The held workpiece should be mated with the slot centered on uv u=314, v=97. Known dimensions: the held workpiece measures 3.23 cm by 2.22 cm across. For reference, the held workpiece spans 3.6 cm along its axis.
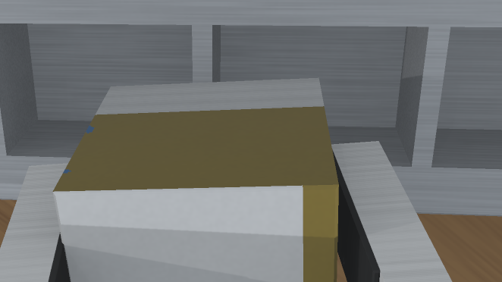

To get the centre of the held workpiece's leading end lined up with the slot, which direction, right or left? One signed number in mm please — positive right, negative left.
15.5

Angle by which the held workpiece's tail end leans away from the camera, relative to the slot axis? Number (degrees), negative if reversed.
3

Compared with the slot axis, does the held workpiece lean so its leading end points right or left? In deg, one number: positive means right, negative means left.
-1

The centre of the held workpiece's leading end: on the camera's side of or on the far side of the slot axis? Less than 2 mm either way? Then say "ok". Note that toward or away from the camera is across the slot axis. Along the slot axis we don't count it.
far side

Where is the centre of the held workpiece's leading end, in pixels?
(217, 146)

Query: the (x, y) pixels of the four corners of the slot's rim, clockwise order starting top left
(212, 25), (428, 26), (411, 166), (212, 161)

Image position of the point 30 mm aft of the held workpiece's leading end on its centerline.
(203, 245)

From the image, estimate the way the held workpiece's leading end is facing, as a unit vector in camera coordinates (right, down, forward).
[0.09, -0.47, 0.88]

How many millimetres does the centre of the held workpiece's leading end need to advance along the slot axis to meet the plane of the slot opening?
7.1 mm

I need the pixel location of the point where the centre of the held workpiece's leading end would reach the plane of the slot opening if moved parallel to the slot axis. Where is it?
(220, 131)

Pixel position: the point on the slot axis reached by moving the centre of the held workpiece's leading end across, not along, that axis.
(316, 112)

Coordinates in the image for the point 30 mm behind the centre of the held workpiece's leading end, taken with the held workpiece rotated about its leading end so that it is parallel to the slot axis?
(199, 235)
